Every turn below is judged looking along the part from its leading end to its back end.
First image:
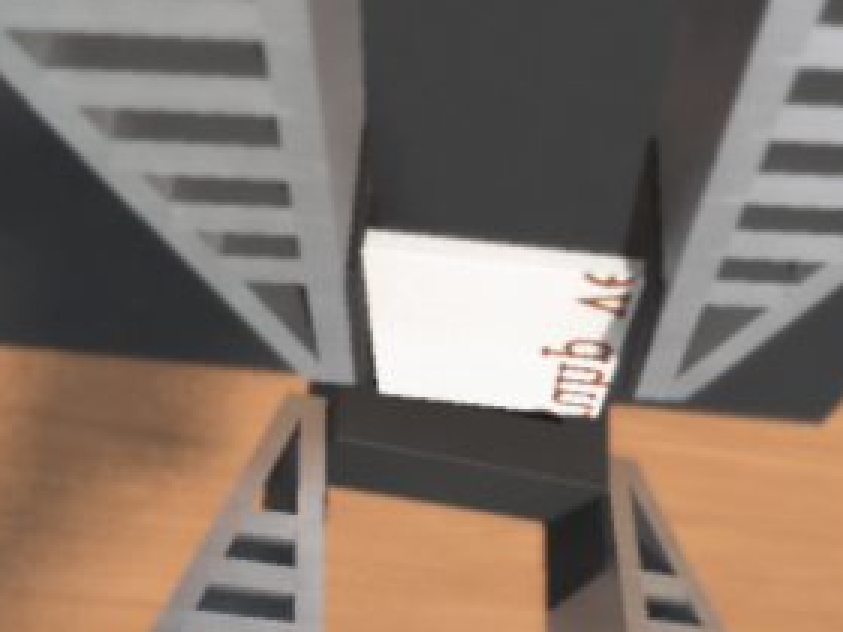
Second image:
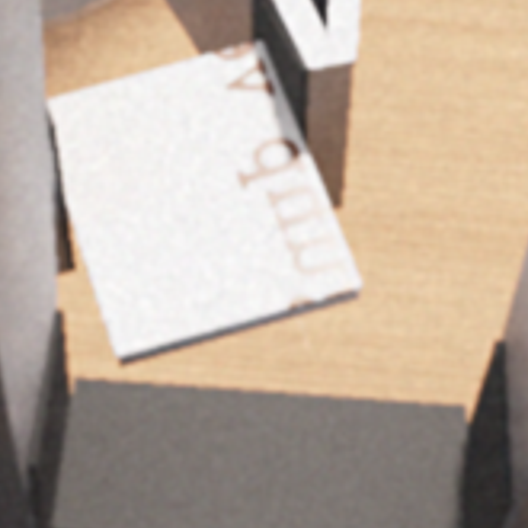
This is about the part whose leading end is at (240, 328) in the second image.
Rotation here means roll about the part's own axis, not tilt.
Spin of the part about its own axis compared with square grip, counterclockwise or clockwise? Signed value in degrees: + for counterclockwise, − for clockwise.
4

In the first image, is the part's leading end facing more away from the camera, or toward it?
Away
